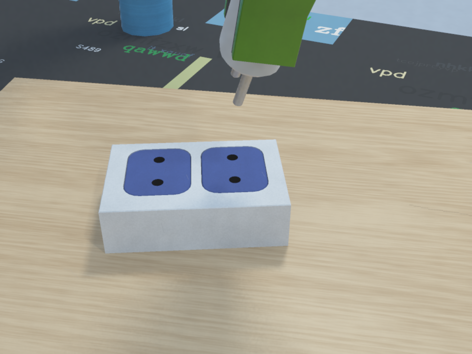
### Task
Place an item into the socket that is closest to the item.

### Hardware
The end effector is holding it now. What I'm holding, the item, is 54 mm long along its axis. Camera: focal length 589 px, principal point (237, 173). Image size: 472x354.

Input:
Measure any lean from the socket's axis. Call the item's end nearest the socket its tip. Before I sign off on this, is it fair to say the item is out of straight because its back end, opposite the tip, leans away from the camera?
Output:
No

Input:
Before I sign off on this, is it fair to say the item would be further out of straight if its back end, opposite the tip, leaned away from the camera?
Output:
No

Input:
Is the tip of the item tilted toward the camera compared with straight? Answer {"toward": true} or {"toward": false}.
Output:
{"toward": false}

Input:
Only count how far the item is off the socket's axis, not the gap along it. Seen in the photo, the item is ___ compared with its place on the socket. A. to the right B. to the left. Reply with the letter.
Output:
A

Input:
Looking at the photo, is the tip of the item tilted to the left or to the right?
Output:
To the left.

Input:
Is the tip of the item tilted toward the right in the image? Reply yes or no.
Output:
no
